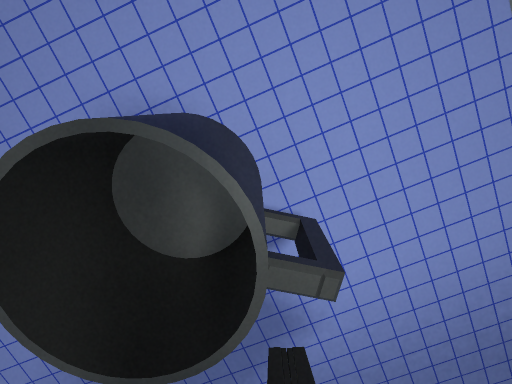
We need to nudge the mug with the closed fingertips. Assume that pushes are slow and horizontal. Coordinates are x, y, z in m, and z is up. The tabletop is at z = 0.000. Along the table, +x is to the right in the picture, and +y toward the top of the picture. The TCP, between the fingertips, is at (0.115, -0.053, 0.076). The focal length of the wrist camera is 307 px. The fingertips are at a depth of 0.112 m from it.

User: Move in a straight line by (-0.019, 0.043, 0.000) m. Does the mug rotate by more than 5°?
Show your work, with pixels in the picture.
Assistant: The push goes from (286, 358) to (232, 251).
In the picture, it goes mostly up.
The center of mass is at (180, 215). Projected to the push's height, it's at (152, 256).
The push's line passes right of the center of mass.
Pushing up, right of the center of mass, turns it counterclockwise.
Answer: Yes
